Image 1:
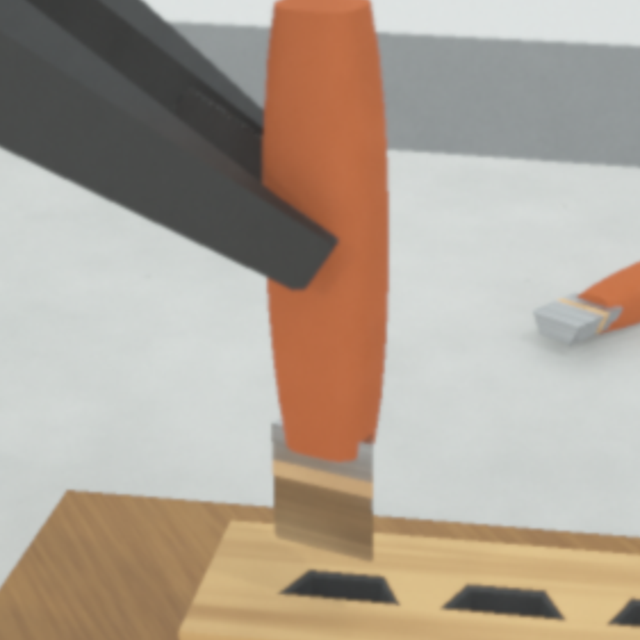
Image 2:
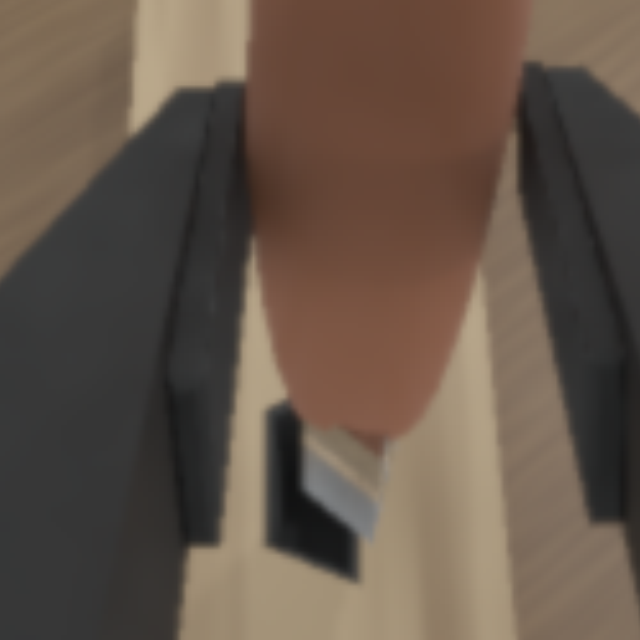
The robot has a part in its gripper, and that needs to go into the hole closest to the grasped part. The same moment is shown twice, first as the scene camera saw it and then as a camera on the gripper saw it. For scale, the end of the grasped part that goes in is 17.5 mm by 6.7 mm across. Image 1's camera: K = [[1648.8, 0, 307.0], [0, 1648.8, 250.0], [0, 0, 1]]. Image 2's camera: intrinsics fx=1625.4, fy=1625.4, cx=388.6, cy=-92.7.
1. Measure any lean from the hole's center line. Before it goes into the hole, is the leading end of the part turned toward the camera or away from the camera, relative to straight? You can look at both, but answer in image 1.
away

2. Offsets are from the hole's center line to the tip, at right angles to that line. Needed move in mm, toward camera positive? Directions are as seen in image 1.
-4.4 mm

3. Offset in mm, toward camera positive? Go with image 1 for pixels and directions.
4.4 mm

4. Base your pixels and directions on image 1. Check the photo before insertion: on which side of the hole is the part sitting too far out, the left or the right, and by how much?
The left, 1.6 mm

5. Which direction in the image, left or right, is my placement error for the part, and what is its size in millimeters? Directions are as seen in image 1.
Left, 1.6 mm

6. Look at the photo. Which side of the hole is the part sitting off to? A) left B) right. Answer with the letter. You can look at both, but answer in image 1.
A

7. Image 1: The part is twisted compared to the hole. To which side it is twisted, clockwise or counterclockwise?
Clockwise

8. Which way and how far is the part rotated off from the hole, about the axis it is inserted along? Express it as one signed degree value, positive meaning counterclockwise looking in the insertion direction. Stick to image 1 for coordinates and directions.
-17°
